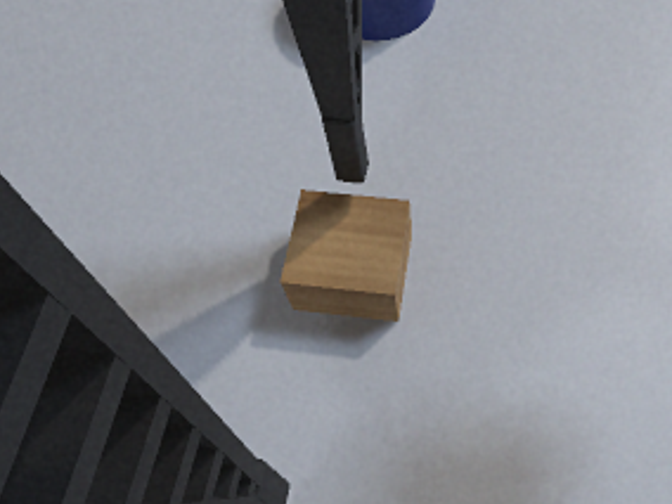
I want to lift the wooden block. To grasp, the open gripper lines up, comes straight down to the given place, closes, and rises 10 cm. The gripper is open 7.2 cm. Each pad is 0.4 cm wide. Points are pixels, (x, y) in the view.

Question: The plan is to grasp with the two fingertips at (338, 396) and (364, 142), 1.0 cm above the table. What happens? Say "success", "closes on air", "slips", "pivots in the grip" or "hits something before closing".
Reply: success
